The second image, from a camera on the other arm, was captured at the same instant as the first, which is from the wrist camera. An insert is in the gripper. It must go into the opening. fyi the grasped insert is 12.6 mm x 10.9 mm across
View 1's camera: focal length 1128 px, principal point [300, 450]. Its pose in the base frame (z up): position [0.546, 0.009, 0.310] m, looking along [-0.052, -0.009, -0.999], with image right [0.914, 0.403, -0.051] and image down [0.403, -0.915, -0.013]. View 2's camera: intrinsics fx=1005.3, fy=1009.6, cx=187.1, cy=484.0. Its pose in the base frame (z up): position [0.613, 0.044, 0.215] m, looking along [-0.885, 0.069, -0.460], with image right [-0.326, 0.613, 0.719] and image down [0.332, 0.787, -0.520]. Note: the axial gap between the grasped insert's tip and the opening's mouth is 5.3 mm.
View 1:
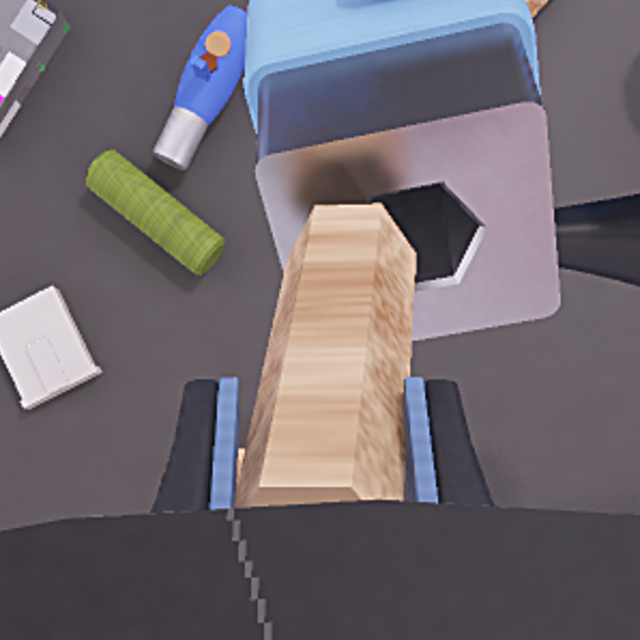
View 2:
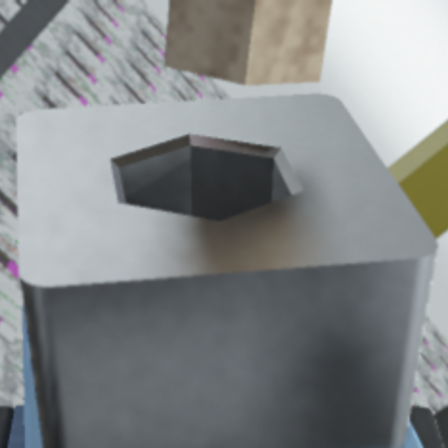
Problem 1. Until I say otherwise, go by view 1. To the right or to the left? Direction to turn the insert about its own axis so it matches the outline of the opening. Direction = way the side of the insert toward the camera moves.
Left
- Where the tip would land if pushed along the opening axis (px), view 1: [349, 224]
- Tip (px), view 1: [351, 255]
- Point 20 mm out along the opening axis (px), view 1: [433, 372]
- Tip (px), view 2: [240, 63]
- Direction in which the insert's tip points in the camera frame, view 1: [0.10, -0.64, 0.76]
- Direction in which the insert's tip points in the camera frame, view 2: [-0.10, 0.82, 0.57]

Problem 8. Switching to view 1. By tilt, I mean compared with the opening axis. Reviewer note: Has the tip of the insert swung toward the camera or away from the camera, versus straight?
The tip has swung 6° away from the camera.

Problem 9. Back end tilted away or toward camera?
toward
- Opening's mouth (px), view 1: [415, 241]
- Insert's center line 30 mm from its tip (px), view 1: [324, 454]
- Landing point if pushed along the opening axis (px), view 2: [238, 136]
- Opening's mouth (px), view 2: [203, 174]

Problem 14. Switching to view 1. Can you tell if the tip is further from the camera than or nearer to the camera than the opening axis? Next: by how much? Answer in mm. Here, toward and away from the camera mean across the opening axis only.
Nearer, 3.0 mm

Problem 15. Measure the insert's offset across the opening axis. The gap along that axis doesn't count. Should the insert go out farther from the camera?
Yes
